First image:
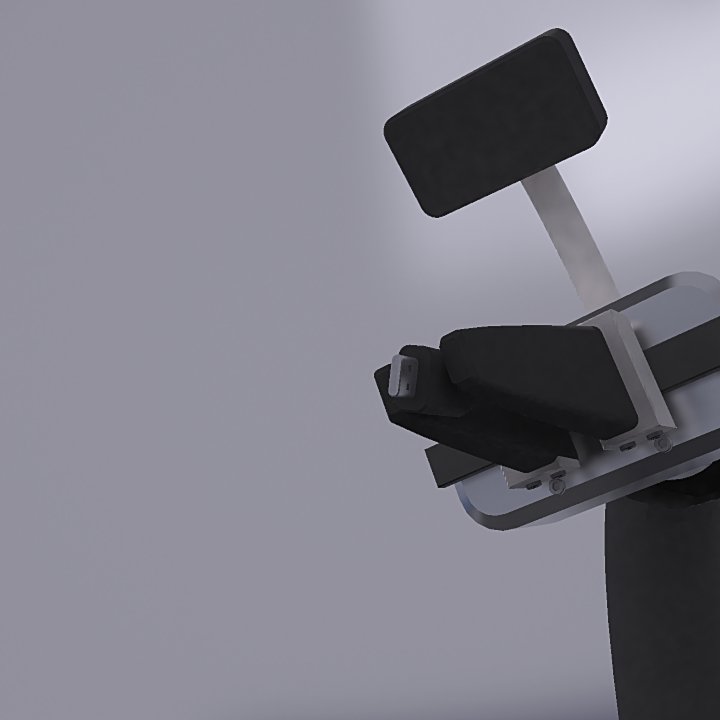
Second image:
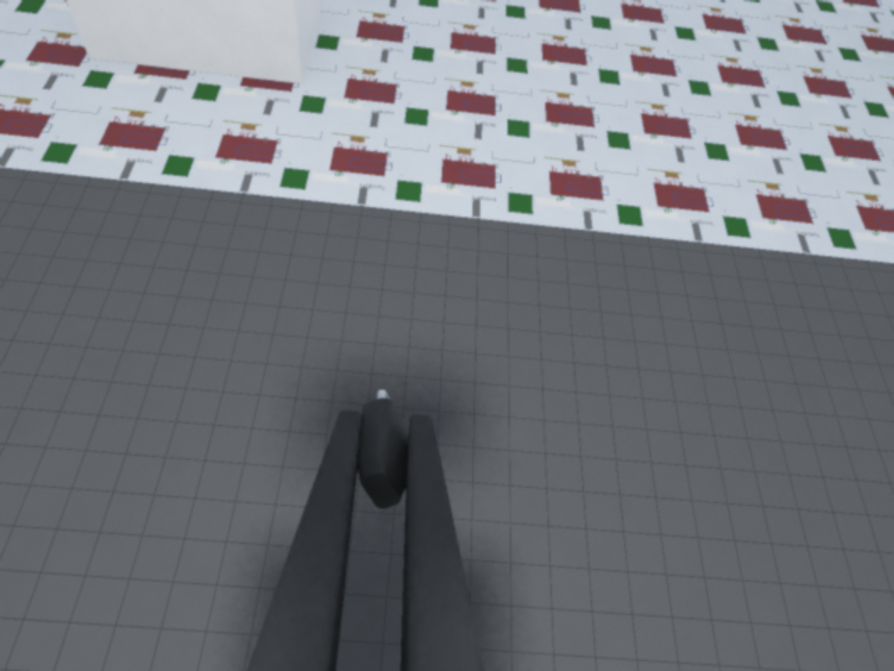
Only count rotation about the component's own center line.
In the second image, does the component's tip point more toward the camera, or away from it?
Away
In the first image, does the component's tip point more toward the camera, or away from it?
Toward
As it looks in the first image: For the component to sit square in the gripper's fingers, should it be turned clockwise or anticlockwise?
Anticlockwise
